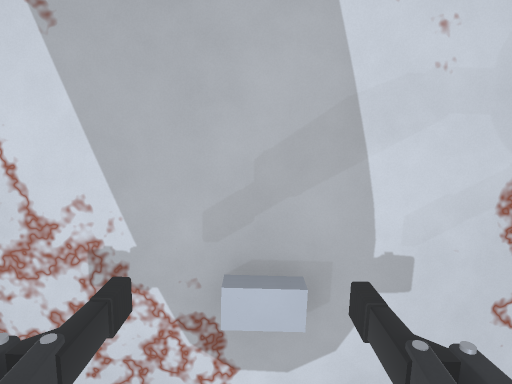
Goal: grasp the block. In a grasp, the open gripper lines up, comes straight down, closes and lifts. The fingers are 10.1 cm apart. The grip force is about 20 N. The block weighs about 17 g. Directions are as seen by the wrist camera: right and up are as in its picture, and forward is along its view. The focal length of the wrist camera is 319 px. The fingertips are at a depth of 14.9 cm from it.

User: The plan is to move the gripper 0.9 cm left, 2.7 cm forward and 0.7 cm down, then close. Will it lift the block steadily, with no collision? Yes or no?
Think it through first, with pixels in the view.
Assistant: Open fingertips: [135, 291] and [319, 295]
Their height above the table: 1.2 cm
Way in: clear.
The fingers overlap it by 0.4 cm from their tips.
Width at the pads: 4.6 cm
Once gripped, the pads press on it head-on.
Weight: about 17 g
Center of mass: [263, 302], 0.7 cm horizontally from the middle of where it's gripped
The pads can hold that.
Answer: Yes

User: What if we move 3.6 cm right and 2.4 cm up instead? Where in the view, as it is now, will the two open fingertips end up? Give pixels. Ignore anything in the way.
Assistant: [209, 242] and [426, 247]

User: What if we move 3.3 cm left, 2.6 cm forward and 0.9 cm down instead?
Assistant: [91, 295] and [275, 298]

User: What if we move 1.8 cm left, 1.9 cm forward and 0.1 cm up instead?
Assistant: [112, 281] and [305, 285]

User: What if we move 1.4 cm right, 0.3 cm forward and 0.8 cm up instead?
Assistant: [163, 275] and [376, 279]
